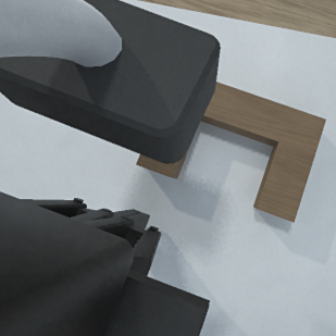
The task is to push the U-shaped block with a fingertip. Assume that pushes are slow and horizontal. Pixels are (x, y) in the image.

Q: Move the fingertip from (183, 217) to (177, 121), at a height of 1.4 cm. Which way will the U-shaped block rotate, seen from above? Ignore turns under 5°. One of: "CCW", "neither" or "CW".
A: CW
